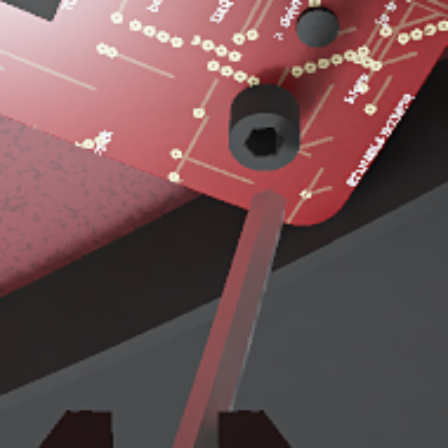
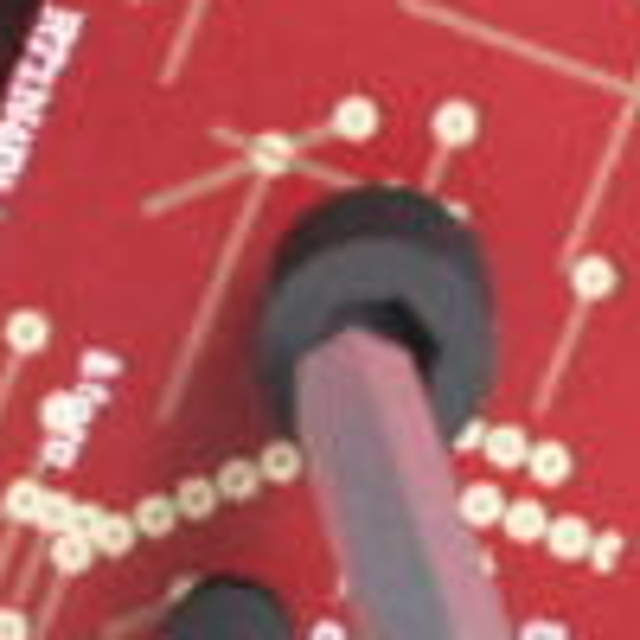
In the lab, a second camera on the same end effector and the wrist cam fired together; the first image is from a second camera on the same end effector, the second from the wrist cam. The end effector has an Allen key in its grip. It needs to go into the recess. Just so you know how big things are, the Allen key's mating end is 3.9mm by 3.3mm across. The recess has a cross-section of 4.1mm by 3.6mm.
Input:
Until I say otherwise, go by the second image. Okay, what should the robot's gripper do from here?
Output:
Tilt the Allen key's back end 9 degrees to the left and 4 degrees toward the viewer, pivoting on its tip. Turn it 23 degrees clockwise, as seen from its back end. Shift the Allen key 0.7 mm to the right and 2.0 mm away from the viewer. Then guide it straight in.
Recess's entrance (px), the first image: (264, 142)
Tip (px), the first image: (269, 203)
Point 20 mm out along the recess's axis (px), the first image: (262, 271)
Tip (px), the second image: (351, 385)
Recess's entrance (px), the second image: (376, 358)
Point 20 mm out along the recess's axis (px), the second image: (372, 636)
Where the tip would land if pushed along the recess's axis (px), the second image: (354, 296)
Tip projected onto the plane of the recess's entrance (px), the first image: (269, 158)
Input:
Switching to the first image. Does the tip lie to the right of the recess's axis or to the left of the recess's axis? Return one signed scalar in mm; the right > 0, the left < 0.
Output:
0.6
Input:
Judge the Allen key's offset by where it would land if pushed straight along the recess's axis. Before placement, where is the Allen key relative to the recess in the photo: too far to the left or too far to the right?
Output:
It's too far to the right.
